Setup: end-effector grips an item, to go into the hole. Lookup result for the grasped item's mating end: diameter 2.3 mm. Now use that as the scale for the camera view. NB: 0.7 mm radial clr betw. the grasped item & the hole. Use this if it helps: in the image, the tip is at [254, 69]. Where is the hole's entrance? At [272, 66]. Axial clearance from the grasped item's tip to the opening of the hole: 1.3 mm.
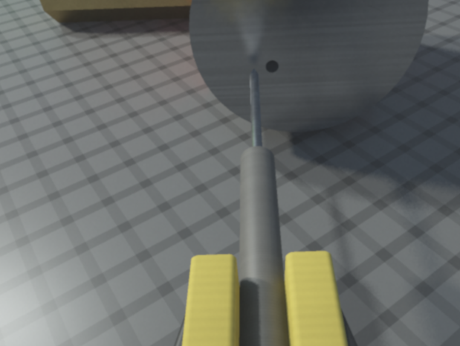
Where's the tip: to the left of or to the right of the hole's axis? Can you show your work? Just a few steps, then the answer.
Tip at [254, 69], hole at [272, 66]
Gap along the axis ≈ 1.3 mm
Pushed straight in, it lands at [254, 66]
Its miss has a component of 18.1 px left
Scale that way ≈ 3.61 px/mm
Offset = 18.1 / 3.61 = 5.0 mm
Answer: Left
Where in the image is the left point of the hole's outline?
[265, 67]
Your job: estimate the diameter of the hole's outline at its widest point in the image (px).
13
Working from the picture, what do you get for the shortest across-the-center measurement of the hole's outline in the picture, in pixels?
12
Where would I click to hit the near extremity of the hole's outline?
[271, 60]
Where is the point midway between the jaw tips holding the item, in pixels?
[261, 283]
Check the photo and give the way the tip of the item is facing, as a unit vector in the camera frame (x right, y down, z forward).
[-0.01, -0.72, 0.69]
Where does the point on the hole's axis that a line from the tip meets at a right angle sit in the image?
[272, 68]
